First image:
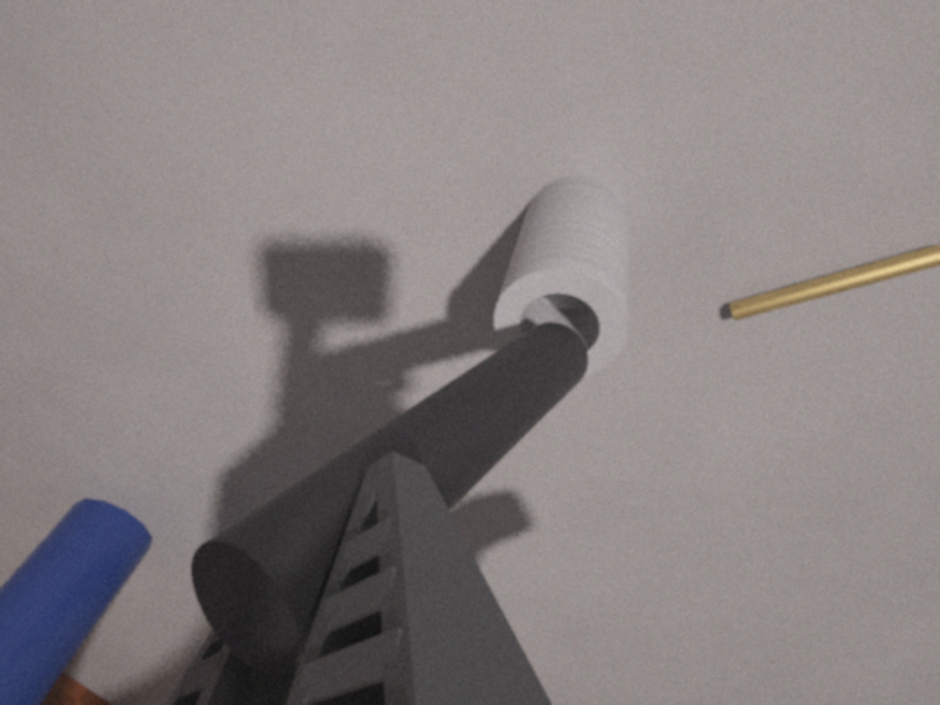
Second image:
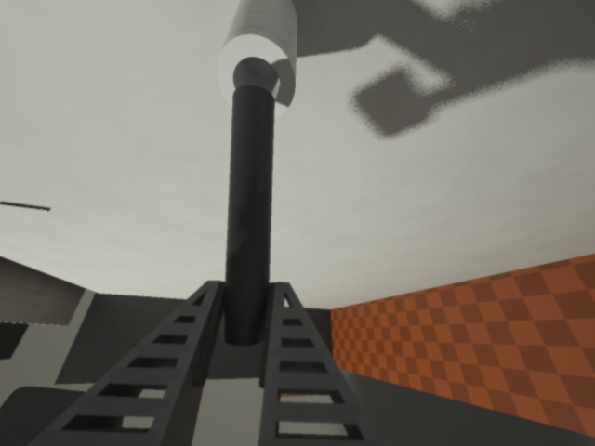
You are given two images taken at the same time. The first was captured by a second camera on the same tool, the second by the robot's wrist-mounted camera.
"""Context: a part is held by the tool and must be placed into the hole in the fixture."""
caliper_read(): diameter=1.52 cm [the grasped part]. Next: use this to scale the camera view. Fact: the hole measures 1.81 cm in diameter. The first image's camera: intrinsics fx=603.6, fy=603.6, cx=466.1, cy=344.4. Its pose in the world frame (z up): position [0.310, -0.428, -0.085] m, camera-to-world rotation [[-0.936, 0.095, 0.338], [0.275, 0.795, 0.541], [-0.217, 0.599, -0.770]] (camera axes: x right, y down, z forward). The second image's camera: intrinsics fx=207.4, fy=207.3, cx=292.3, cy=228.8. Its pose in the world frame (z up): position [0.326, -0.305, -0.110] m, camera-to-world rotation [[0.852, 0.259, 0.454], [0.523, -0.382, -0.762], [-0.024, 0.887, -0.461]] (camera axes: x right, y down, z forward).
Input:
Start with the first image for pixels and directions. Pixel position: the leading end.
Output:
[554, 356]
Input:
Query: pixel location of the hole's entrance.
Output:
[559, 327]
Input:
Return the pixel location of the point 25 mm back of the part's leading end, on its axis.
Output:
[501, 398]
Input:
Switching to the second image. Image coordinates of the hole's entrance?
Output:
[256, 84]
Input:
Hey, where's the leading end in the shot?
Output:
[254, 100]
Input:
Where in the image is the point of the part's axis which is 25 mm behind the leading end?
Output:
[251, 168]
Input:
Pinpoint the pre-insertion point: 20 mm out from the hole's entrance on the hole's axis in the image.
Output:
[250, 117]
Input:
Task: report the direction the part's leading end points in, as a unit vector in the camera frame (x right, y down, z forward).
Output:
[0.02, -1.00, 0.06]
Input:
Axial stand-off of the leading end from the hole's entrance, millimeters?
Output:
10.5 mm
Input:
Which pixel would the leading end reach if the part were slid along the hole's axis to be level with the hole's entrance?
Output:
[257, 84]
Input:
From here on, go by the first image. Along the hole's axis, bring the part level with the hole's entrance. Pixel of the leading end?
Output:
[558, 327]
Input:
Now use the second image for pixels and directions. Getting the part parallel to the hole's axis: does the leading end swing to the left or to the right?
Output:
Right
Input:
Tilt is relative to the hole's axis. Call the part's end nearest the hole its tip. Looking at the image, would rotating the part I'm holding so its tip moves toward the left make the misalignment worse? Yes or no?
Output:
Yes
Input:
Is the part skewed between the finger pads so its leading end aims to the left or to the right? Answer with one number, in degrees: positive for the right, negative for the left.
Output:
0
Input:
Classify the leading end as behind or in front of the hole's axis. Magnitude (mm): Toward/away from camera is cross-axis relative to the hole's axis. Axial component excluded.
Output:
0.1 mm in front
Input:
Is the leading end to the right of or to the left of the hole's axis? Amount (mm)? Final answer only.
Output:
0.1 mm right
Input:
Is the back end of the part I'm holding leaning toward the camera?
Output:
No.
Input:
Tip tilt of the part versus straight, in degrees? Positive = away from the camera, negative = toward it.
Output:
-23°
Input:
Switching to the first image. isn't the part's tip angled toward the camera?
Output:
no
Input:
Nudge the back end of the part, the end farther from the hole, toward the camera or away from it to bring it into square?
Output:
Away from it
